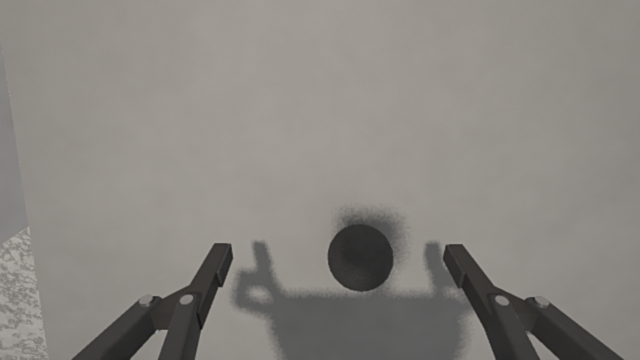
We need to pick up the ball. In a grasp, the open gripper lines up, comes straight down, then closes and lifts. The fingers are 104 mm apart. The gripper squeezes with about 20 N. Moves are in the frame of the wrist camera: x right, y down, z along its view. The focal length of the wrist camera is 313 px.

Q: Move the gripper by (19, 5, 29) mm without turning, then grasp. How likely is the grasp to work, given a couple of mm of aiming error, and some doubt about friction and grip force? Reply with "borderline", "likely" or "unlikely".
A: likely

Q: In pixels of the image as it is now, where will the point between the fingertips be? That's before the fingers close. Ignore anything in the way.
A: (367, 248)
